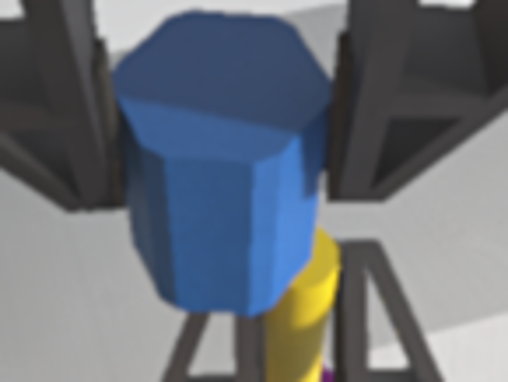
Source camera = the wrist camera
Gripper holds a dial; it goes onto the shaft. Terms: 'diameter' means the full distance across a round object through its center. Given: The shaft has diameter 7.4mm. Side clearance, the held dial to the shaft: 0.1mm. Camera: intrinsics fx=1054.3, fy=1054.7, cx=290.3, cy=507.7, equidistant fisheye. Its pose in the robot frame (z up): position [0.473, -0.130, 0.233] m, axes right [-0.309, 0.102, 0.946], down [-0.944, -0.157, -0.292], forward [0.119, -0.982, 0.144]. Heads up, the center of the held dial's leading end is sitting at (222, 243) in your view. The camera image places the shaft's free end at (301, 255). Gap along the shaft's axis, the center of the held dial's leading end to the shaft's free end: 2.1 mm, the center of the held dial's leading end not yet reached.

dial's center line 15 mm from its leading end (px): (221, 149)
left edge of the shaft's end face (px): (264, 254)
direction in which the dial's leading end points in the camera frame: [-0.05, 0.32, 0.94]
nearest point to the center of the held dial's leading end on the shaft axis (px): (302, 246)
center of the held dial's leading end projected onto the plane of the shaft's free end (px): (223, 253)
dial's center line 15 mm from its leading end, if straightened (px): (218, 163)
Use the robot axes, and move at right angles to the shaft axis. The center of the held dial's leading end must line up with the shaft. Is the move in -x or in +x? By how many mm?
2.6 mm -x
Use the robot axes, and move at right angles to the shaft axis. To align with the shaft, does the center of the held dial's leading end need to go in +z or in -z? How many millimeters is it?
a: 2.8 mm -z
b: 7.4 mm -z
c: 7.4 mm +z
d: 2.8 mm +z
c
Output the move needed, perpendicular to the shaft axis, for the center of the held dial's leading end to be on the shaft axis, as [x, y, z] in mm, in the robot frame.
[-2.6, 0.5, 7.4]
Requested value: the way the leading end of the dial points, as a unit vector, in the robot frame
[-0.18, -0.98, 0.00]
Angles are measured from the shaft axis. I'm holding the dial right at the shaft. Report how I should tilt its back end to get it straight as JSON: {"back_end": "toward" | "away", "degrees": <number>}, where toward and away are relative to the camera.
{"back_end": "toward", "degrees": 6}
